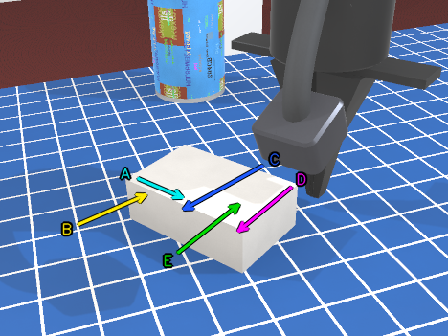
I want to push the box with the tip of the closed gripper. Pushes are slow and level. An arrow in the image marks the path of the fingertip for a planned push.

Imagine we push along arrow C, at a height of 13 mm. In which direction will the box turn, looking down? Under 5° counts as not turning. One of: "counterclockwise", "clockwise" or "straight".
counterclockwise
